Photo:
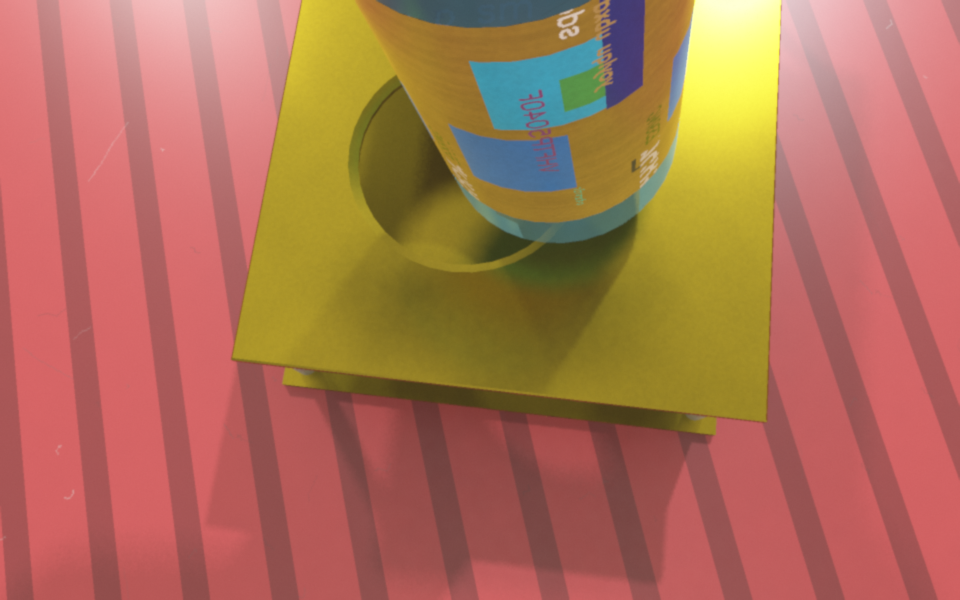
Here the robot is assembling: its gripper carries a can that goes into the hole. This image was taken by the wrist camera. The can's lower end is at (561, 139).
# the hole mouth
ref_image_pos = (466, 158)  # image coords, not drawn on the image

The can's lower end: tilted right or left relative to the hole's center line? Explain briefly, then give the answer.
Lower end at (561, 139)
30 mm back along its center line: (546, 61)
If it were straight, that would be at (575, 59)
The difference has a component of 28.8 px left
At about 6.02 px/mm, that's 28.8 / 6.02 = 4.8 mm
Its rear end leans asin(4.8 / 30) = 9° that way, so its lower end points right
Answer: right

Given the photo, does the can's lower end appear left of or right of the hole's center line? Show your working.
Lower end at (561, 139), hole at (466, 158)
Gap along the axis ≈ 9.4 mm
Pushed straight in, it lands at (558, 158)
Its miss has a component of 92.1 px right
Scale that way ≈ 4.62 px/mm
Offset = 92.1 / 4.62 = 19.9 mm
Answer: right
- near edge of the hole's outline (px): (461, 262)
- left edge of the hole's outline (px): (357, 155)
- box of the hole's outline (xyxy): [357, 59, 575, 262]
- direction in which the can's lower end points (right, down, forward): [0.19, 0.23, 0.95]
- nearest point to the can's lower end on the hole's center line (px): (464, 138)
